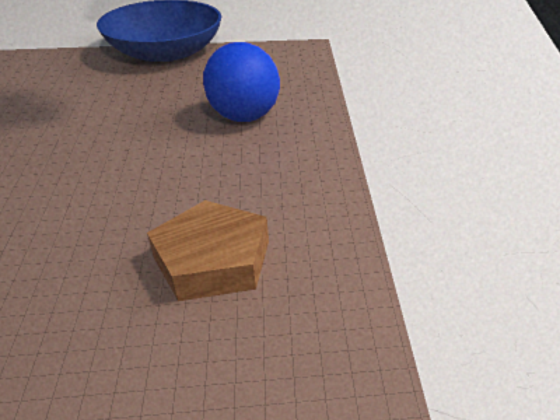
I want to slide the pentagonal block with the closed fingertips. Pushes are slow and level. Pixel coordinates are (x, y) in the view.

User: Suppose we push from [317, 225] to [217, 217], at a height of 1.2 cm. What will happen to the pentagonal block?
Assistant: It slides, and turns counterclockwise by about 45° (seen from above).
